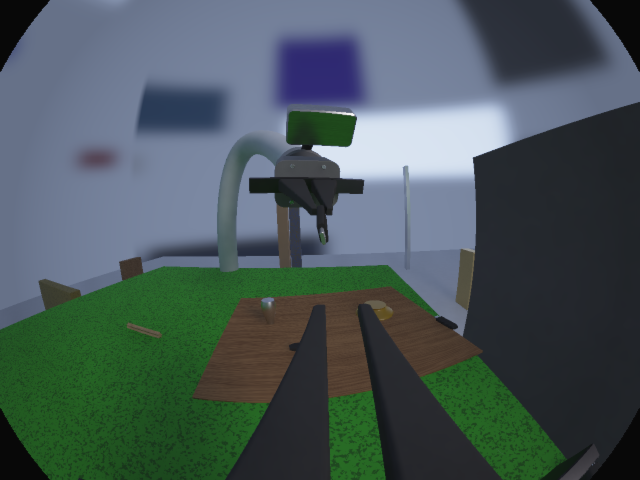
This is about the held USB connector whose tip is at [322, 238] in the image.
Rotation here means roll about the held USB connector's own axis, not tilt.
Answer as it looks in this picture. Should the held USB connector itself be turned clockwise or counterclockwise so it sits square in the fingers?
Clockwise
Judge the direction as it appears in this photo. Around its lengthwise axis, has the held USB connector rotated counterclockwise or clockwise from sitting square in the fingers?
Counterclockwise
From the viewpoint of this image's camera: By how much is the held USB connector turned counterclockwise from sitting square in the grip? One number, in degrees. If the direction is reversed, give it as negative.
16
